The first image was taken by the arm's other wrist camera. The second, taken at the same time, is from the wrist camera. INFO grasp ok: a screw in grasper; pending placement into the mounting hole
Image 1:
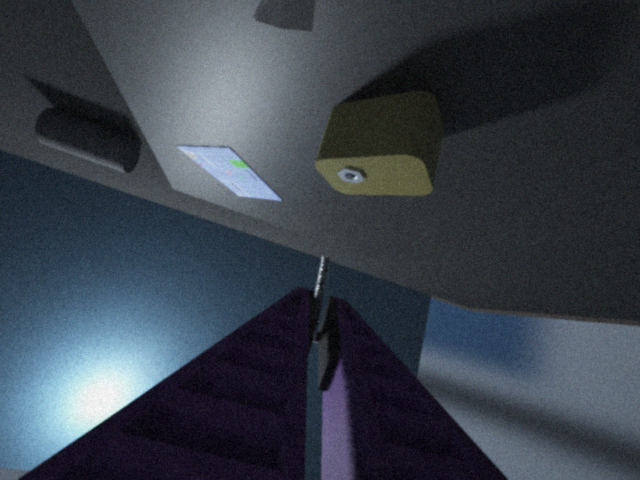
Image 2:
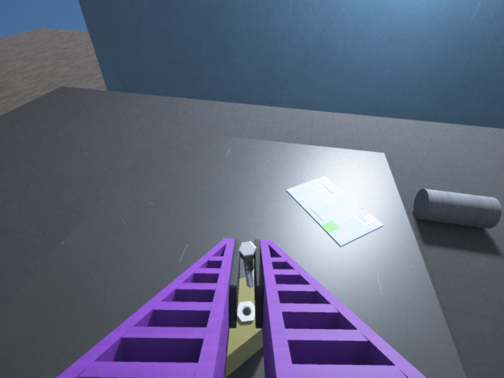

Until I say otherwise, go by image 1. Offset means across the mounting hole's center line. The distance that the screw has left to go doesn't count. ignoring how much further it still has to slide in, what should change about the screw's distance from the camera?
make it farther

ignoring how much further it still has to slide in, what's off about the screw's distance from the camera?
it's too close

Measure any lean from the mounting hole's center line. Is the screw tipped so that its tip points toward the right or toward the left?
Its tip points toward the left.

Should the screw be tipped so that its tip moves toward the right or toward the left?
Its tip should move toward the right.

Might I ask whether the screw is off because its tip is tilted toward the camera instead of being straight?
No

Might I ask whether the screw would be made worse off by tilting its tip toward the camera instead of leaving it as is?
No
